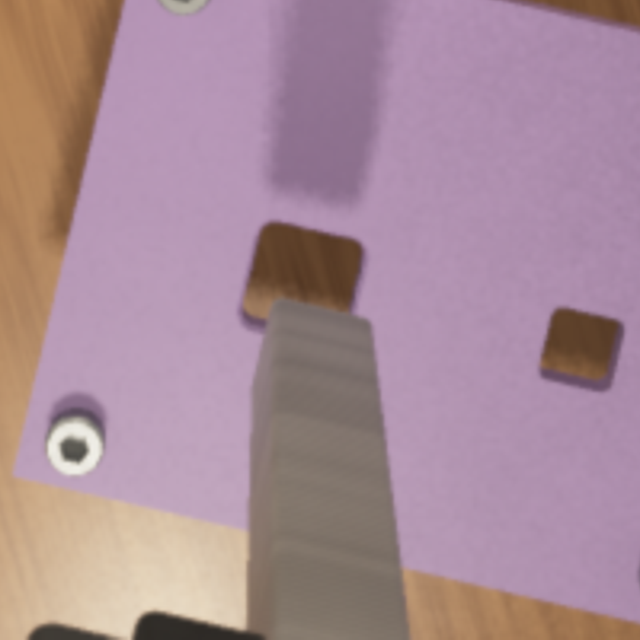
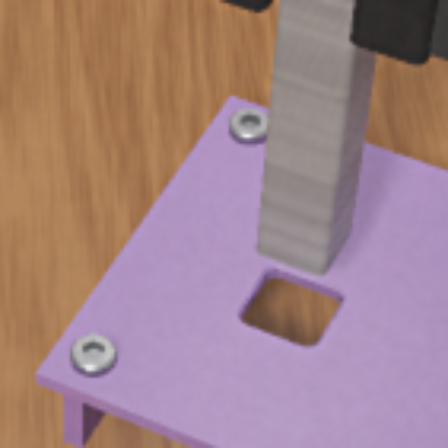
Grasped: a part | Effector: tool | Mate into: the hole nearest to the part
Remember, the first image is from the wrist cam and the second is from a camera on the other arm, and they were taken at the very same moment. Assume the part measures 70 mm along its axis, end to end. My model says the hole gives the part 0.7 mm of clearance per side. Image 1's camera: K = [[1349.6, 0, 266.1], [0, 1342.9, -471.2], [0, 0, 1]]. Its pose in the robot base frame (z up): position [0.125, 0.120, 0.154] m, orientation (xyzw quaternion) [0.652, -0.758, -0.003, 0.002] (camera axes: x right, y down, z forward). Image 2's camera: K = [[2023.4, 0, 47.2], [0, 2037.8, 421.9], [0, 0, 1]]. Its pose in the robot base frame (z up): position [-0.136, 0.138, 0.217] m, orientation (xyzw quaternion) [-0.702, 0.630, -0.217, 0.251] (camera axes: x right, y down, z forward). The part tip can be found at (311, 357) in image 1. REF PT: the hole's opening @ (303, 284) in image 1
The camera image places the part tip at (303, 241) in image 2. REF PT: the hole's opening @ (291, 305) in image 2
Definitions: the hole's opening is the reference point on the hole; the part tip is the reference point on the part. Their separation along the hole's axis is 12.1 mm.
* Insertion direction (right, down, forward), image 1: [0.00, -0.01, 1.00]
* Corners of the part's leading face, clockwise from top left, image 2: (284, 205), (353, 230), (323, 279), (253, 253)
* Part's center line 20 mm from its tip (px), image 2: (317, 125)
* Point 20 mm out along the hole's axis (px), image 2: (305, 197)
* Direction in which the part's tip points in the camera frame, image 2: [0.02, 0.63, 0.78]
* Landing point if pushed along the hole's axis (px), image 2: (295, 305)
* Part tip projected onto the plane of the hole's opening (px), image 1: (308, 283)

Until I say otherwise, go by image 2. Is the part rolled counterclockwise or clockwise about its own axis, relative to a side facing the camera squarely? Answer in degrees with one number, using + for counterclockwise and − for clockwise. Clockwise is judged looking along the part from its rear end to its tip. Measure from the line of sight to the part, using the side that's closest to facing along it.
-19.0
